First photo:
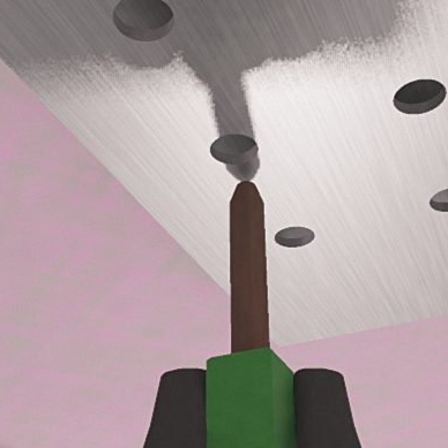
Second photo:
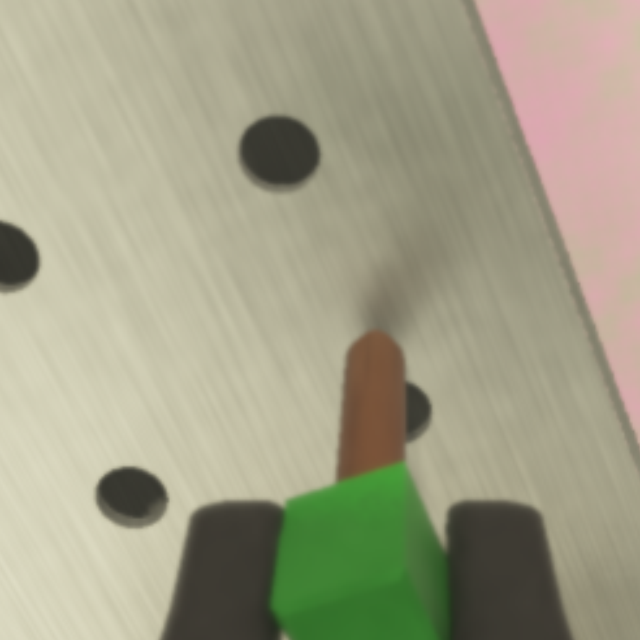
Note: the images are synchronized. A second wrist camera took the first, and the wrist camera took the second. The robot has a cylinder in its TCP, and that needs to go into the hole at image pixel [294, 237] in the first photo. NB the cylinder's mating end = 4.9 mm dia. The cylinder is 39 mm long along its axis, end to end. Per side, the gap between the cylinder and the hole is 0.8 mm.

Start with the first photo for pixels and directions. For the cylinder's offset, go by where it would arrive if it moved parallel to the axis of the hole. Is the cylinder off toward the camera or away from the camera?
toward the camera
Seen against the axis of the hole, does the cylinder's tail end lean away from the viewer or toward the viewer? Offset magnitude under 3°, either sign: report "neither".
neither
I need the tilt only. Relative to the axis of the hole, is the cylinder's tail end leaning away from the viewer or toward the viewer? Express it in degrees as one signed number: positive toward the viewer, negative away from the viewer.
0
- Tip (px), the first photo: x=246, y=186
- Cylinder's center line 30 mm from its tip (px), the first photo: x=251, y=389
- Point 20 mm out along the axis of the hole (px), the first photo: x=303, y=353
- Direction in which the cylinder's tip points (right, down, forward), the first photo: [-0.02, -0.88, 0.48]
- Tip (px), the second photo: x=375, y=344
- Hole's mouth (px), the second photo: x=279, y=154
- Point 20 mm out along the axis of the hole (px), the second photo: x=251, y=256
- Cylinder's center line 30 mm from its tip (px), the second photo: x=367, y=557
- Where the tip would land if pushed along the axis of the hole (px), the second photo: x=376, y=338
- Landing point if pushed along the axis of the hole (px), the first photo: x=245, y=180
